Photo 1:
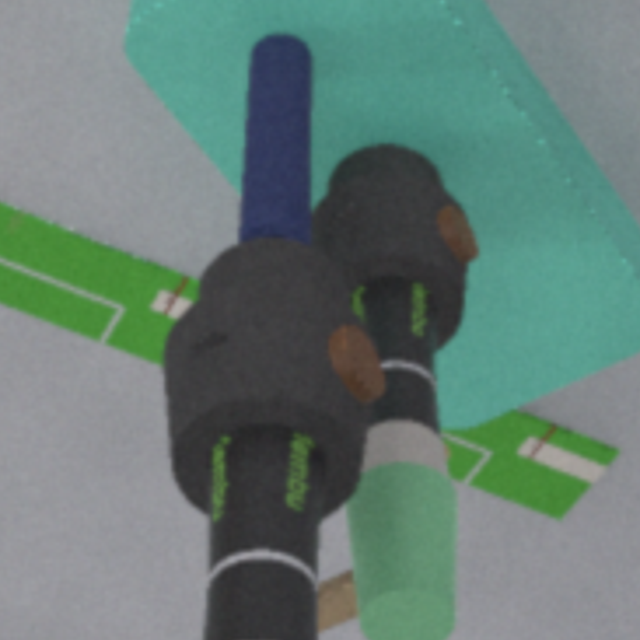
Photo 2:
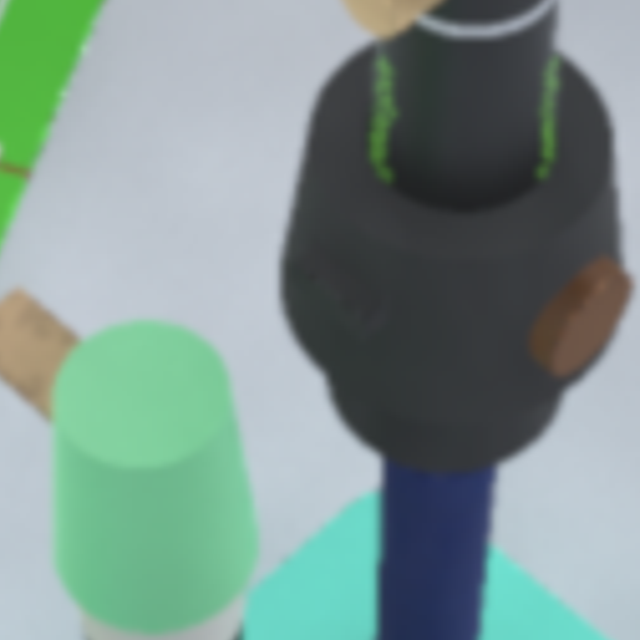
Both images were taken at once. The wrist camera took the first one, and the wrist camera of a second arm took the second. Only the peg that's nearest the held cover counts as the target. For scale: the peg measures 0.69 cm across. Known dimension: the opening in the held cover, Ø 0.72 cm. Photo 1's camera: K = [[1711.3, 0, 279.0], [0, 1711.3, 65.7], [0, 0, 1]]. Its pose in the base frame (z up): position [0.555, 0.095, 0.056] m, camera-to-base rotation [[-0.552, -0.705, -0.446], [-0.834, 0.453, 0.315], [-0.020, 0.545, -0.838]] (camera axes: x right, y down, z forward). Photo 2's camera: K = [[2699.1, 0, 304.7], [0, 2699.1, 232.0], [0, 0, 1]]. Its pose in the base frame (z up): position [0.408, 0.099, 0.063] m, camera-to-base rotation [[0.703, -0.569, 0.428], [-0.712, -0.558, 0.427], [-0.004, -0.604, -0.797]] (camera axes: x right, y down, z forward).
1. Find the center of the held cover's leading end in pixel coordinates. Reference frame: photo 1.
[272, 293]
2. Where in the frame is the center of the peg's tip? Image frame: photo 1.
[273, 257]
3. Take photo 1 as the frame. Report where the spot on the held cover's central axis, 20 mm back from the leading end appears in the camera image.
[266, 458]
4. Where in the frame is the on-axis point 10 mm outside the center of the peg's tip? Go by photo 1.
[271, 330]
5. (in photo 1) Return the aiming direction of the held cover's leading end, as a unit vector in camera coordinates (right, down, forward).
[0.02, -0.55, 0.84]
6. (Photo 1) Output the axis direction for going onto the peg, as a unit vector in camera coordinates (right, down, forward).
[0.02, -0.55, 0.84]
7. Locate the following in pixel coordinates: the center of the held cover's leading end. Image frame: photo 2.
[445, 373]
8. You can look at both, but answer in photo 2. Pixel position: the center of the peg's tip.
[441, 424]
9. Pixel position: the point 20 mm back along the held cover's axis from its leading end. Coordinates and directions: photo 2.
[460, 147]
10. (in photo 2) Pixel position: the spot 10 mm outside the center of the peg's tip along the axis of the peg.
[448, 323]
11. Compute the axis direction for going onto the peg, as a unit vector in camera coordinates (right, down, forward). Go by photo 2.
[0.00, 0.60, 0.80]
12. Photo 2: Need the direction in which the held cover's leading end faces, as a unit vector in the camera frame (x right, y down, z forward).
[0.00, 0.60, 0.80]
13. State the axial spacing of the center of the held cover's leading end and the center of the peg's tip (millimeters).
5.2
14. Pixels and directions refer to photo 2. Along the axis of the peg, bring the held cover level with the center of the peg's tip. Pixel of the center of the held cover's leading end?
[441, 424]
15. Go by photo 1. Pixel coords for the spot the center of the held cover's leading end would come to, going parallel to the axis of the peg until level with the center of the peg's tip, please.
[273, 257]
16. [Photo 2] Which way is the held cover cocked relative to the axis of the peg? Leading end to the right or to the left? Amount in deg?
0°
